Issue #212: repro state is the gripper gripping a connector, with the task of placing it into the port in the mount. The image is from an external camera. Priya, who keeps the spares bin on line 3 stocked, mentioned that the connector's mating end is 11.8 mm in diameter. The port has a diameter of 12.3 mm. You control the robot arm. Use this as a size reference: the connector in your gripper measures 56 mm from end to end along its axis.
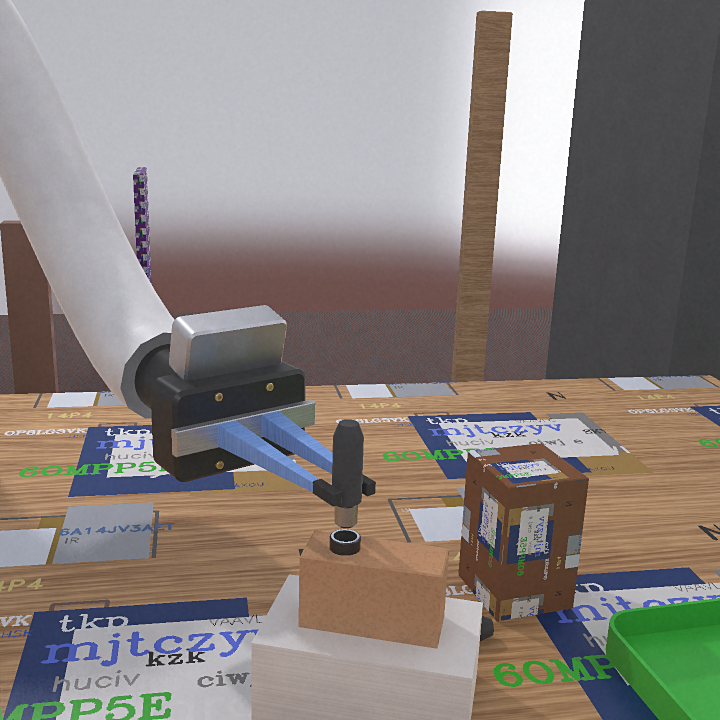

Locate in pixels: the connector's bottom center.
x=345, y=524
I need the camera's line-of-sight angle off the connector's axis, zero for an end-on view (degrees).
62°
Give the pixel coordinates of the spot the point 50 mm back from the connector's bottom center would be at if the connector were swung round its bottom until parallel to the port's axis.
x=348, y=433
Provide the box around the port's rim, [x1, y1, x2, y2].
[333, 530, 357, 541]
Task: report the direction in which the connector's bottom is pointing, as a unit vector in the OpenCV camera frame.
[-0.03, 0.95, 0.31]
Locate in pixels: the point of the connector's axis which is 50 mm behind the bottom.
x=348, y=433
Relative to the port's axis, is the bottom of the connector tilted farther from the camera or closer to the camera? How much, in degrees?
0°
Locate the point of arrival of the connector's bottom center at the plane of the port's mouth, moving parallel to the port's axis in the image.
x=345, y=535
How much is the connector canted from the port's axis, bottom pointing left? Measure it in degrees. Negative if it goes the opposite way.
0
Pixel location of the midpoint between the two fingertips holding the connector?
x=354, y=494
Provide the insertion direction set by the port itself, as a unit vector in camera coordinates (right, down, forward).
[-0.03, 0.95, 0.31]
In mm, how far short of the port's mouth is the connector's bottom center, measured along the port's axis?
6.4 mm
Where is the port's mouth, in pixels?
x=345, y=536
